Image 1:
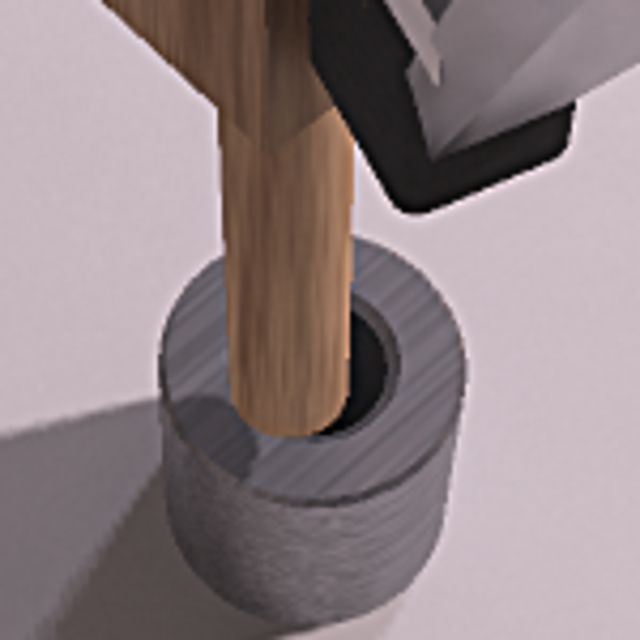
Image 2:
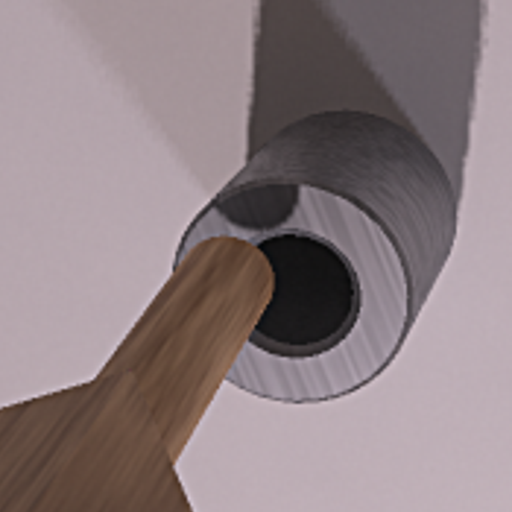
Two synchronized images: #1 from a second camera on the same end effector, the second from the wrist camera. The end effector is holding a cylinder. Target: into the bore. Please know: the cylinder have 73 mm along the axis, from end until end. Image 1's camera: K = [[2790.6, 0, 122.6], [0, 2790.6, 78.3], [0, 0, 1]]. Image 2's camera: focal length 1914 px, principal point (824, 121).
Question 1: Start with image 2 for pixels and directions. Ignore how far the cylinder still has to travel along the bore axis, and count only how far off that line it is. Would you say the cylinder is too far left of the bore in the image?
Yes
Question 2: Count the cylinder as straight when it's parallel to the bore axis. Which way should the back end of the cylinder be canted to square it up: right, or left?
It should be canted left.
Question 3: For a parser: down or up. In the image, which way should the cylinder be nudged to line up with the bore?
down
